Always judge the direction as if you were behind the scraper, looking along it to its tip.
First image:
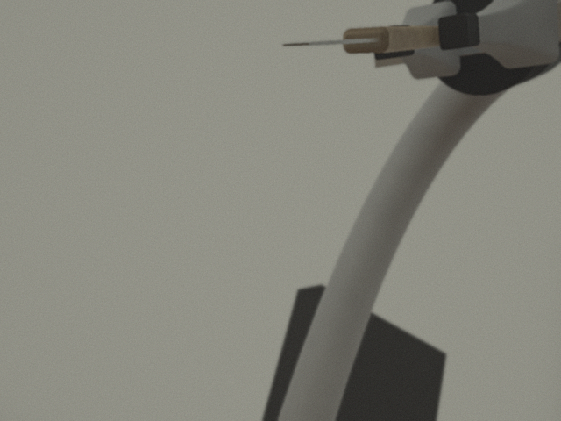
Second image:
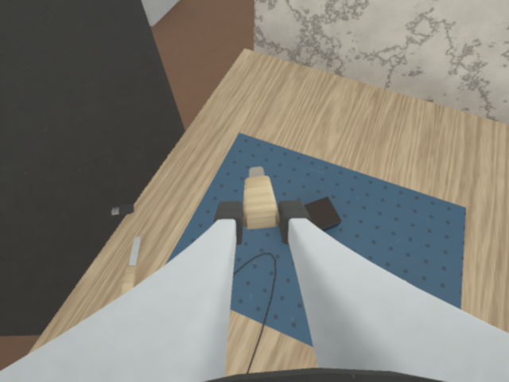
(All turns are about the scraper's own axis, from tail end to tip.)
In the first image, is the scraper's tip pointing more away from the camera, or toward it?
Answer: toward
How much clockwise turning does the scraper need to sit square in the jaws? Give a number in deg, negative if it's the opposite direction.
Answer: 6
